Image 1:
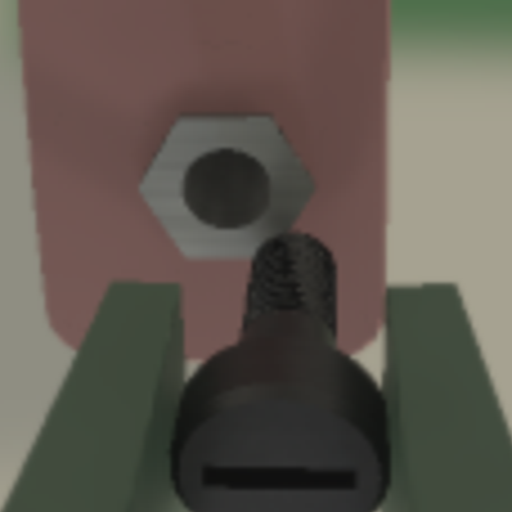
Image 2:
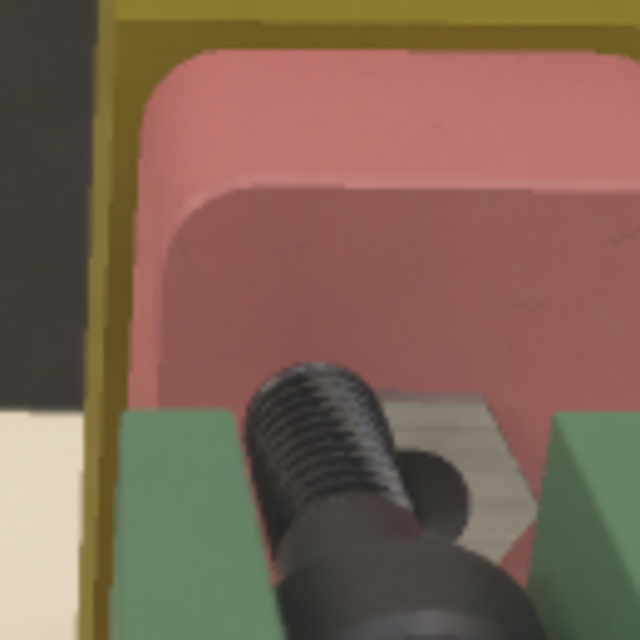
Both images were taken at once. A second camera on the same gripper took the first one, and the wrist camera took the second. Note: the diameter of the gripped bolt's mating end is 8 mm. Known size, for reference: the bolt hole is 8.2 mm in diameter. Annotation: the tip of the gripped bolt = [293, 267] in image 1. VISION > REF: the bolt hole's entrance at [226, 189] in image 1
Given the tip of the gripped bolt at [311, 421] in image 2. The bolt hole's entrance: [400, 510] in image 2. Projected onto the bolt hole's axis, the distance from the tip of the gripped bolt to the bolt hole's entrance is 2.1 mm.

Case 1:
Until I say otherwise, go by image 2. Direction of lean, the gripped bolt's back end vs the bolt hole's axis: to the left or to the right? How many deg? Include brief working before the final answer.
Tip at [311, 421]
20 mm back along its center line: [371, 624]
If it were straight, that would be at [354, 625]
The difference has a component of 17.0 px to the right
At about 20.72 px/mm, that's 17.0 / 20.72 = 0.8 mm
Its back end leans asin(0.8 / 20) = 2° that way, so its tip points to the left
Final answer: Right, 2 degrees
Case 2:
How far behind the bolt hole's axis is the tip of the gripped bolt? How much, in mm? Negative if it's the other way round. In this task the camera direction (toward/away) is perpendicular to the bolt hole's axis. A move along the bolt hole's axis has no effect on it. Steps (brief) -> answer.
Image 2: tip at [311, 421], bolt hole at [400, 510]
Image 1: tip at [293, 267], bolt hole at [226, 189]
Let g be the gap along the axis, d the offset away from image 2's camera, and s the offset to the right in image 2
s ≈ -3.7 mm
In image 2 it looks -6.0 mm out along the axis: 0.54 g + 0.84 d + 0.02 s = -6.0
In image 1 it looks 6.5 mm out along the axis: 0.42 g - 0.83 d + 0.37 s = 6.5
Solving: g = 2.1 mm, d = -8.4 mm
Final answer: -8.4
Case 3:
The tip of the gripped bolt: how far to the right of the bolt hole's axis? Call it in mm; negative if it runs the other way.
-3.7
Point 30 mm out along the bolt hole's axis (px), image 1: [206, 371]
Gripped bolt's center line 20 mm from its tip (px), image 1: [285, 390]
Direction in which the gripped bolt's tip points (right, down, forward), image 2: [-0.03, -0.54, 0.84]
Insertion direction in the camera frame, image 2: [0.01, -0.54, 0.84]
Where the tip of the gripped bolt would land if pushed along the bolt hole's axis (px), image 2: [307, 402]
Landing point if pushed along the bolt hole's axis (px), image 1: [293, 256]
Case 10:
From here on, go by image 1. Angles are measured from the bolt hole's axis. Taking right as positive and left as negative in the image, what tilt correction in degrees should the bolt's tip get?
-2°
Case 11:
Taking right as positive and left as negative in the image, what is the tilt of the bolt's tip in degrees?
2°
